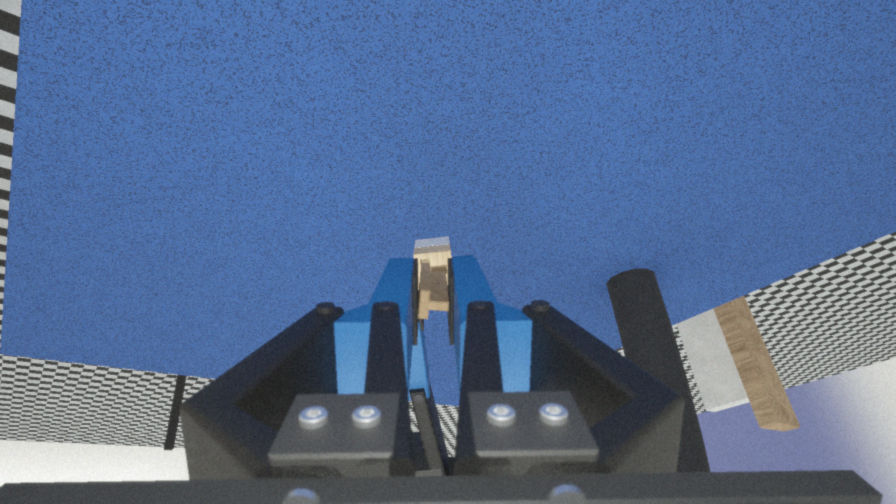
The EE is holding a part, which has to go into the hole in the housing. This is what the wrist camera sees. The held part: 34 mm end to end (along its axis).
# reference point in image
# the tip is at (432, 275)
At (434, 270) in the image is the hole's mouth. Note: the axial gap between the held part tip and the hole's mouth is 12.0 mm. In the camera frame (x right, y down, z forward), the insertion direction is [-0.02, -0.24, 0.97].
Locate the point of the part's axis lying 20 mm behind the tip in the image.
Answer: (433, 291)

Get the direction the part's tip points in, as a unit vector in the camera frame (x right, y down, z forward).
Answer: [-0.03, -0.25, 0.97]

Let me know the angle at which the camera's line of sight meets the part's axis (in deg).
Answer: 17.4

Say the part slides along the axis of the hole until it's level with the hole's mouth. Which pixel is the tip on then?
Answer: (432, 267)

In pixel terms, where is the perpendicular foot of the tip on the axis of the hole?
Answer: (434, 279)

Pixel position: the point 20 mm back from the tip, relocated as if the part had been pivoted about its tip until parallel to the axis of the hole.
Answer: (432, 291)

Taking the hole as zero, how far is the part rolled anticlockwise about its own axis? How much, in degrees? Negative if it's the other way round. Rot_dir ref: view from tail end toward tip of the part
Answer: -11.7

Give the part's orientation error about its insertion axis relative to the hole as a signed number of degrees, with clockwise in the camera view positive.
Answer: 11.7°

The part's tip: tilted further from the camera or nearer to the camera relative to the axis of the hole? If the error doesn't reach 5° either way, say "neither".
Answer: neither

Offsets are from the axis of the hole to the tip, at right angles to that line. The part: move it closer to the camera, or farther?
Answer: Farther
